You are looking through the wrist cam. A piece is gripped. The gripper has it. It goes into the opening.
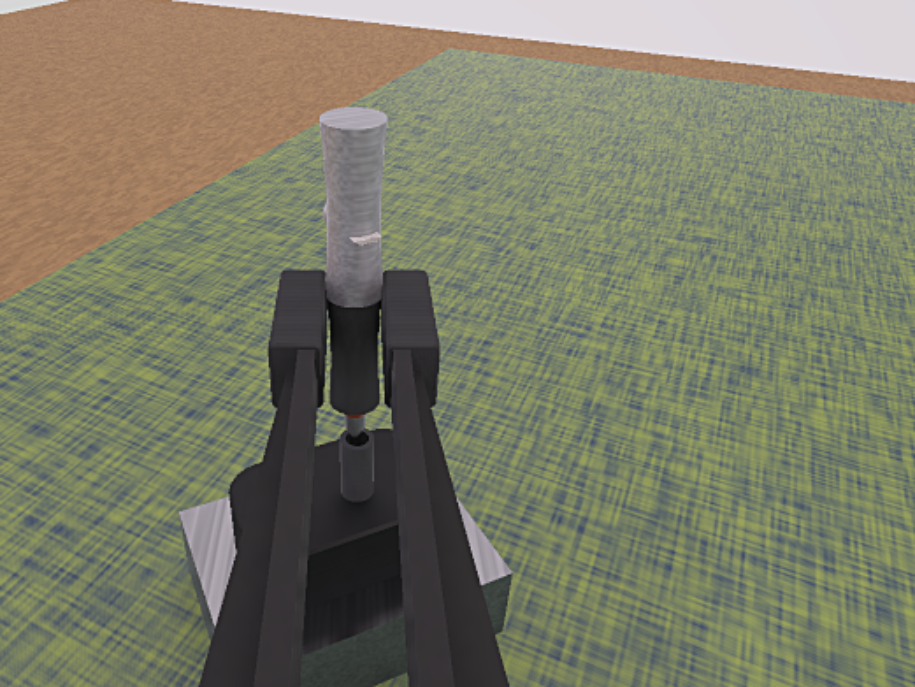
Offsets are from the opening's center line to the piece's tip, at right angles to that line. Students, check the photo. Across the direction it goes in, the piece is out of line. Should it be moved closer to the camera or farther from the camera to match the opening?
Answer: Closer
